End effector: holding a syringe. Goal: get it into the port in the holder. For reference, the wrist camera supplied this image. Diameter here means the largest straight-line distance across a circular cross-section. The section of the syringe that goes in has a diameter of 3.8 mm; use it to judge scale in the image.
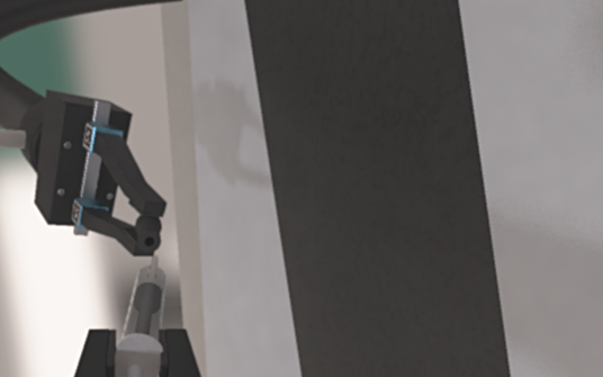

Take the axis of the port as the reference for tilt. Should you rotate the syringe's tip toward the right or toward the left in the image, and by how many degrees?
Toward the left, 6°
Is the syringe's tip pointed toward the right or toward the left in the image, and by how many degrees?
Toward the right, 6°
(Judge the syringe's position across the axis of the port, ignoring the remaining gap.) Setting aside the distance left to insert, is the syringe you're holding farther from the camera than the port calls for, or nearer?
Farther
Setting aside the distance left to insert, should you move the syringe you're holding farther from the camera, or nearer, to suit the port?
Nearer
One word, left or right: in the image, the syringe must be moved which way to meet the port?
left
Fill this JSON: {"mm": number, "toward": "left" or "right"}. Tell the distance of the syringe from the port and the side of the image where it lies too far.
{"mm": 2.2, "toward": "right"}
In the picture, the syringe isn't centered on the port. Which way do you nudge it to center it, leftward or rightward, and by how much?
Leftward, 2.2 mm
